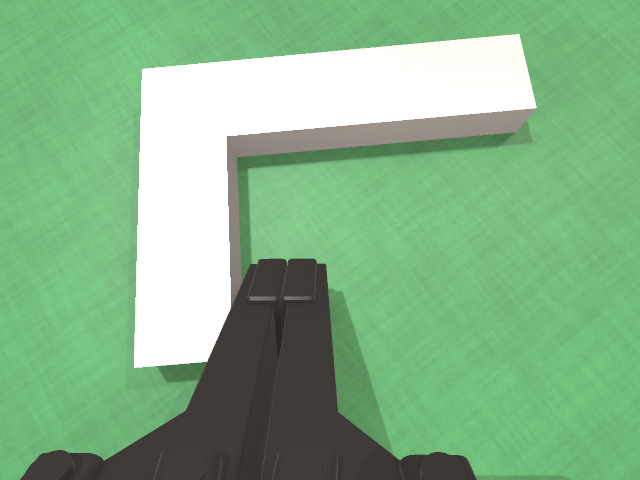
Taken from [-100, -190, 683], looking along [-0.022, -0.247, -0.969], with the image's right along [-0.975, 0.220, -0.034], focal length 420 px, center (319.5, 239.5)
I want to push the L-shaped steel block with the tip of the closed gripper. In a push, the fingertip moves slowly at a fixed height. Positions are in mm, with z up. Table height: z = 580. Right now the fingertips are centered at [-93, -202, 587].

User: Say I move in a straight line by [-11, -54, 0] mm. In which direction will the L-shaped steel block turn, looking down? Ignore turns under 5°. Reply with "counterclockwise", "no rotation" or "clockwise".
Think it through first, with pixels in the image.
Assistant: The push goes from [290, 299] to [288, 87].
In the image, it goes mostly up.
The center of mass is at [286, 150].
The push's line passes through the center of mass.
Pushing up, through the center of mass, slides it with almost no turn.
Answer: no rotation

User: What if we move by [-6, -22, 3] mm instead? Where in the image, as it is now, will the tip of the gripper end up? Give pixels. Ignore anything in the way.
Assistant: [293, 201]

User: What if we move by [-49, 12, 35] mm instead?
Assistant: [619, 279]

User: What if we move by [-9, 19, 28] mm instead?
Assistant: [351, 392]

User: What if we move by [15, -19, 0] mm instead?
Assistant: [212, 234]
